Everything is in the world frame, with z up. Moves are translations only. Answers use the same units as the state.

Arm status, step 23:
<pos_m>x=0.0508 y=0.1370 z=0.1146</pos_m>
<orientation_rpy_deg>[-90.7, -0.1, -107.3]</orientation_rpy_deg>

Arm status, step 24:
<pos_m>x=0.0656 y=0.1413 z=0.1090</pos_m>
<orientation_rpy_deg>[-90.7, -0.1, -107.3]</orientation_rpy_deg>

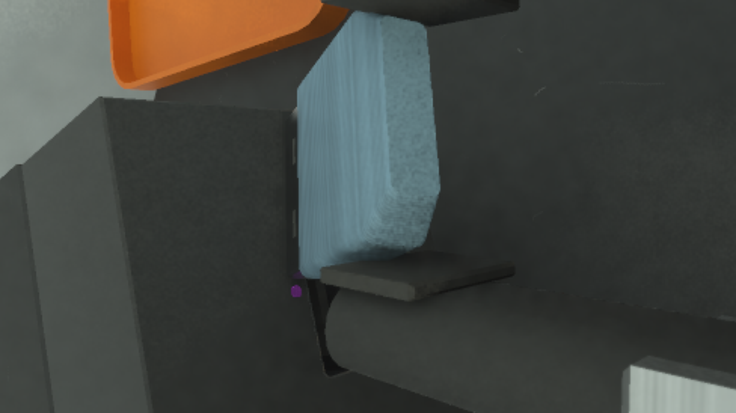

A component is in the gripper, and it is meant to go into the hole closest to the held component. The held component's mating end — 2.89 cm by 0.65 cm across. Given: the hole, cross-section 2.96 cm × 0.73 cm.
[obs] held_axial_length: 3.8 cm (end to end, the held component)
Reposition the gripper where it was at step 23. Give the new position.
x=0.0508 y=0.1370 z=0.1146
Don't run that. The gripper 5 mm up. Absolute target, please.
x=0.0656 y=0.1413 z=0.1140
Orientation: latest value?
[-90.7, -0.1, -107.3]
